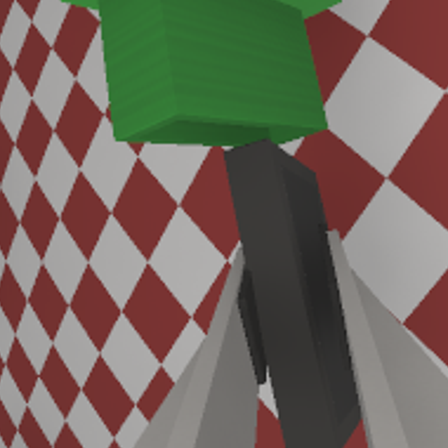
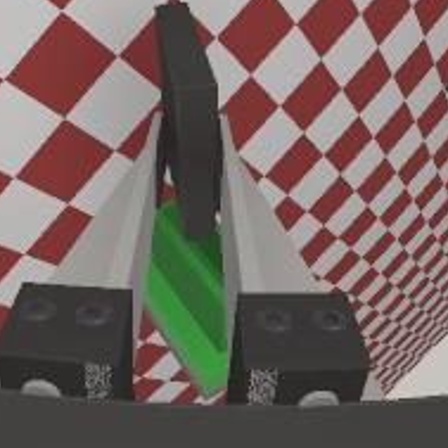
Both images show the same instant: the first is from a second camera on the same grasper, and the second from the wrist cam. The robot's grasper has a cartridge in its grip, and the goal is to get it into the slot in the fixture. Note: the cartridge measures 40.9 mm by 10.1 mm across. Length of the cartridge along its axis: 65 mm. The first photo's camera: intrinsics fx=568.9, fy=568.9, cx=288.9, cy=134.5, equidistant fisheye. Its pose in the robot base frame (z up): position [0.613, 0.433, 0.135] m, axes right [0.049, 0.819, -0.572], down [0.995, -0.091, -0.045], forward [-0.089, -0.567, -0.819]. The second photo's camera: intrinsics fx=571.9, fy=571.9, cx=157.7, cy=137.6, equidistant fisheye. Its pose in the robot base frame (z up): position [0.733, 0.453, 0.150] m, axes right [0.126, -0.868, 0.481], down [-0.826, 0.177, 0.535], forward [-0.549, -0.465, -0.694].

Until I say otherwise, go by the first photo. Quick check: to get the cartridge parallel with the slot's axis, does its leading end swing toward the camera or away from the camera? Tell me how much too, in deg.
toward, 5.7°

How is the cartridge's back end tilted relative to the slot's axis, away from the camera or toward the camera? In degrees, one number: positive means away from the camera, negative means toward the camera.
-5.7

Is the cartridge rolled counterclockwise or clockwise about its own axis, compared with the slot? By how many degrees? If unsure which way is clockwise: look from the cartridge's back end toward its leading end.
clockwise, 20.6°

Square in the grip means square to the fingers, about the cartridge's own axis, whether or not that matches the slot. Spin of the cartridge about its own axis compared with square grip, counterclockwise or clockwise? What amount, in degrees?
counterclockwise, 11.9°

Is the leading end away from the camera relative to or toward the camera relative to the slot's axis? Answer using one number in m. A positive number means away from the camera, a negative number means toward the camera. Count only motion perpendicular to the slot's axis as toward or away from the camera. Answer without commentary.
0.018

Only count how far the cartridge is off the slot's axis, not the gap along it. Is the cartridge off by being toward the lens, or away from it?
Away from the lens, 18 mm.

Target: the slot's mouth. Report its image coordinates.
(233, 134)

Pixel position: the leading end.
(274, 162)

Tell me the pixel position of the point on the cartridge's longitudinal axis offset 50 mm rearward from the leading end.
(320, 370)

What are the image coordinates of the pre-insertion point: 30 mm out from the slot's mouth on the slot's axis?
(261, 277)

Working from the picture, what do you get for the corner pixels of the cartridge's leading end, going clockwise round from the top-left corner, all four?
(225, 150), (266, 138), (313, 171), (281, 180)

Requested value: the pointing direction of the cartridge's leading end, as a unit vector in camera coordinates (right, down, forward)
[-0.21, -0.93, 0.29]

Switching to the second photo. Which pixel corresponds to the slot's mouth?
(206, 243)

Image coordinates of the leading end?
(188, 193)

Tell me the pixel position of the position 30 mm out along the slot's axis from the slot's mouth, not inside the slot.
(208, 177)

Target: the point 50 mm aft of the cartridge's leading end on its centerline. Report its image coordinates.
(184, 83)

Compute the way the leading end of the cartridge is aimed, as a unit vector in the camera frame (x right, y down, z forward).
[0.06, 0.71, 0.70]

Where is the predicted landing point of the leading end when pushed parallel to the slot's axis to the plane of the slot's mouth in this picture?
(188, 202)

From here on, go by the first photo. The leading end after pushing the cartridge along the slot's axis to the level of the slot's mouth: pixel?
(271, 143)
